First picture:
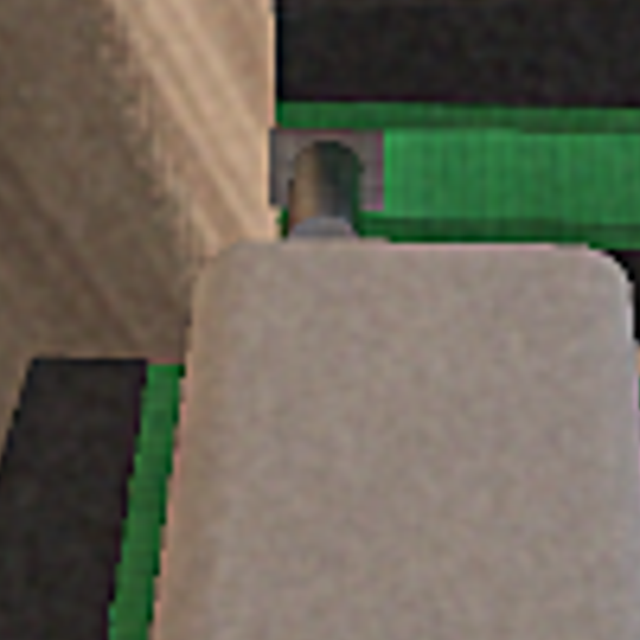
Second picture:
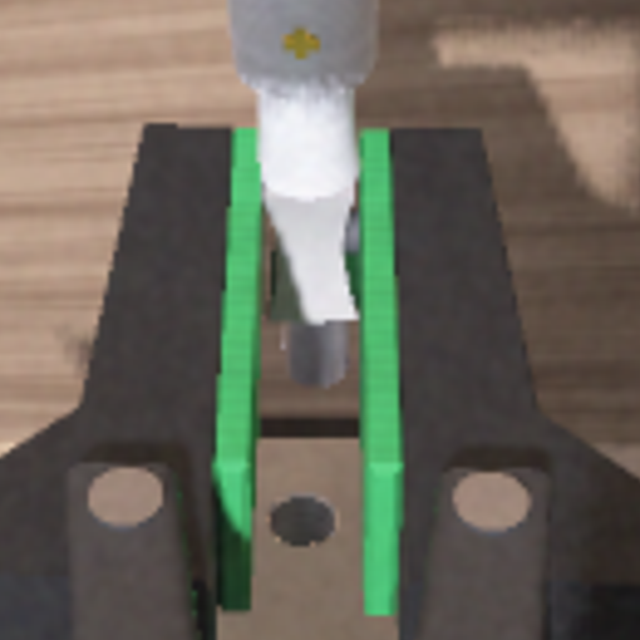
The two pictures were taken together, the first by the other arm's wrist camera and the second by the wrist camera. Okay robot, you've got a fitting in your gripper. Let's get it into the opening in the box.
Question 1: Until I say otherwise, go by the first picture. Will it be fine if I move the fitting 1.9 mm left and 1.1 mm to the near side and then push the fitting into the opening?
Not yet. That move goes the wrong way. Swing the fitting's rear end 2° to the far side, pivoting on its tip. Move the fitting 1.9 mm right and 1.1 mm to the near side. Then guide it straight in.
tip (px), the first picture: [322, 245]
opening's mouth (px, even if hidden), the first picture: [344, 376]
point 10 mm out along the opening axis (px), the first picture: [349, 280]
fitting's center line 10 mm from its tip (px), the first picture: [327, 157]
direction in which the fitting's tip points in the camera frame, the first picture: [-0.02, 0.56, -0.83]
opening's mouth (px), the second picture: [302, 518]
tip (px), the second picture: [316, 365]
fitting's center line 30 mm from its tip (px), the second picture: [304, 63]
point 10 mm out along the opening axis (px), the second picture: [303, 432]
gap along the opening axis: 15.4 mm
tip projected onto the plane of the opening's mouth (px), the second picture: [315, 500]
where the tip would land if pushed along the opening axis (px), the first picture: [312, 388]
